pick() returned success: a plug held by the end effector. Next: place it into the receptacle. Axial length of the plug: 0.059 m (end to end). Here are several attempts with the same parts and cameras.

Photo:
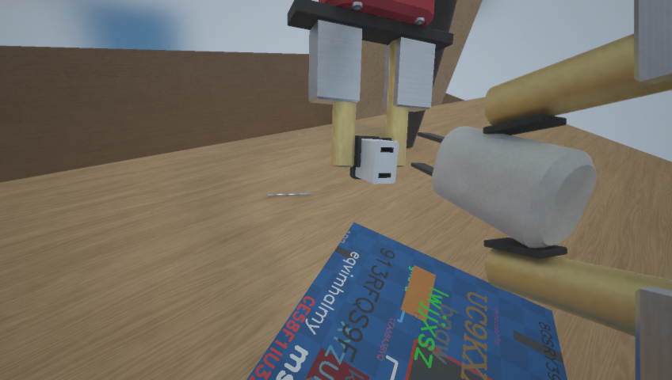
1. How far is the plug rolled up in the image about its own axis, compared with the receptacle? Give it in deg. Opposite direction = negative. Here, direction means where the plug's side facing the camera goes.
1.2
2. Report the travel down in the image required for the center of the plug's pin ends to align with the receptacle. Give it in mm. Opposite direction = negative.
9
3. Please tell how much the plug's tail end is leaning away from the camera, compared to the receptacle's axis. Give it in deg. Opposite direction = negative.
-1.2
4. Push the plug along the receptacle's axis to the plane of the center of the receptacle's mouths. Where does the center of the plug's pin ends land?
(390, 145)

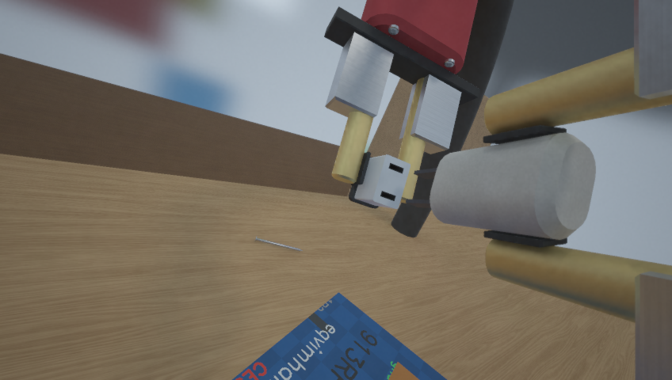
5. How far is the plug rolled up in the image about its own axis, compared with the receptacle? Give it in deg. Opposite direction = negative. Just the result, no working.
1.5
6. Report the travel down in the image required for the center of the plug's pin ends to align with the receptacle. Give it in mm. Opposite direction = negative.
-3
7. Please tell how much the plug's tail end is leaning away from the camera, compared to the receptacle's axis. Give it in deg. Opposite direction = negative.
1.5
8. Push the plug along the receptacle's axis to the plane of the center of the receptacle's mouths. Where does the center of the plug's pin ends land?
(407, 188)

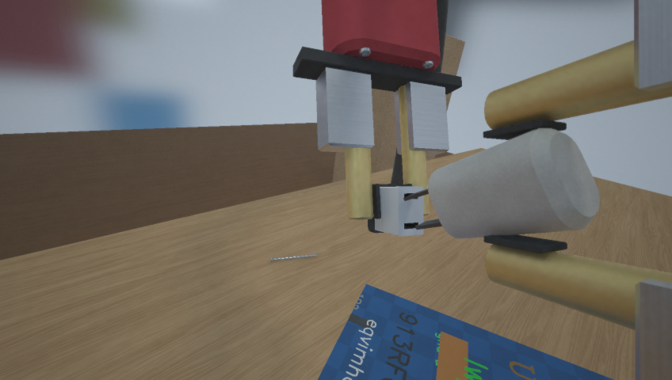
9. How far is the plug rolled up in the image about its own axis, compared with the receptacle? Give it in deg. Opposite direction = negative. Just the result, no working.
-17.9
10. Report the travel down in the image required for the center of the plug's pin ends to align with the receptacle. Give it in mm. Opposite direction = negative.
0
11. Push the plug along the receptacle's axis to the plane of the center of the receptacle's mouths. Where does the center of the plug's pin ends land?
(410, 210)
